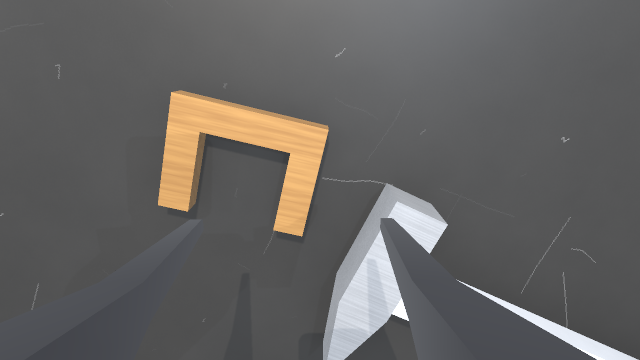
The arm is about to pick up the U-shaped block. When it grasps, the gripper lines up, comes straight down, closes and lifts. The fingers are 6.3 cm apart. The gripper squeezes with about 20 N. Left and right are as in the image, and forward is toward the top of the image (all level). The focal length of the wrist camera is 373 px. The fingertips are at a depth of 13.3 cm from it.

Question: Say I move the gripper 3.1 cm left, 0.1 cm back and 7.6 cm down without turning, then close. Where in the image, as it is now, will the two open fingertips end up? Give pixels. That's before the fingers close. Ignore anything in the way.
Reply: (187, 168) and (302, 168)

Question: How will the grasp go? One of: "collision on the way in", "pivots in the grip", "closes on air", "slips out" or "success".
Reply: collision on the way in

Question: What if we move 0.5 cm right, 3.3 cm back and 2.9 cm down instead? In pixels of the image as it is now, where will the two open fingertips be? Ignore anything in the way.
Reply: (239, 264) and (377, 263)

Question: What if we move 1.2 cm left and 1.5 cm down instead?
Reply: (182, 208) and (343, 207)

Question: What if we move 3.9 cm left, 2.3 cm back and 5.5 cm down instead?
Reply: (163, 220) and (286, 219)

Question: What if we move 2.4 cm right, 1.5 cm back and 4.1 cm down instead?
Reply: (283, 217) and (416, 216)

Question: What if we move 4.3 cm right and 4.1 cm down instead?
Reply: (322, 187) and (459, 186)

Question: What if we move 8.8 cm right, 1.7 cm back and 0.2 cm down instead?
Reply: (442, 262) and (609, 261)

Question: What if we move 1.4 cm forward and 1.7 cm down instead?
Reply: (212, 173) and (375, 172)

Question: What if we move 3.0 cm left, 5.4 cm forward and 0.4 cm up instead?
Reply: (83, 65) and (292, 64)
